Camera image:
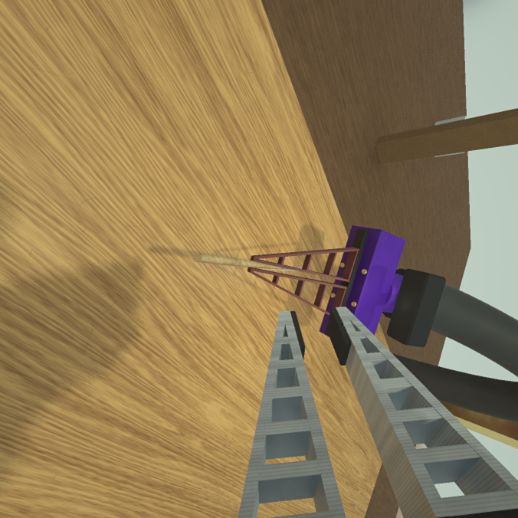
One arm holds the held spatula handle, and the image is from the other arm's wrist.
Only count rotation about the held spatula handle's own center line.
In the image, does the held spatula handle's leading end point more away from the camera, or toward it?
toward
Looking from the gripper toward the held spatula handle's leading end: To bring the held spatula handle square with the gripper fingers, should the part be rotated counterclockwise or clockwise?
counterclockwise
